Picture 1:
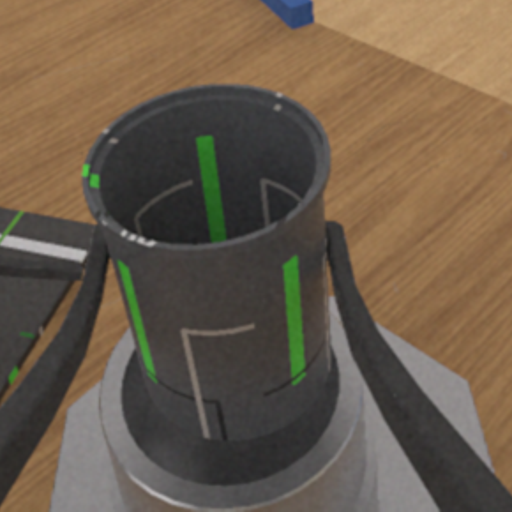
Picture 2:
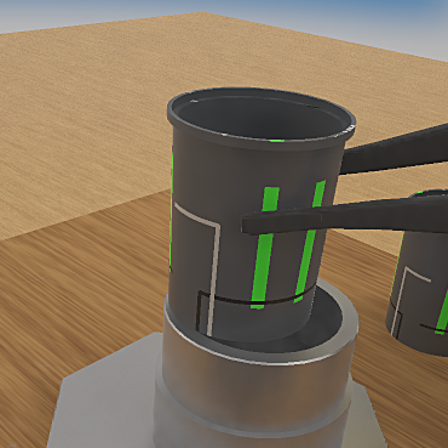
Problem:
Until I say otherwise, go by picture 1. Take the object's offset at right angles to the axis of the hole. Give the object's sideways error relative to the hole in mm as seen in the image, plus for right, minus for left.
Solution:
+2.2 mm
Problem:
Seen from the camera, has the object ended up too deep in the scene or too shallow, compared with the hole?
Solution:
Too deep
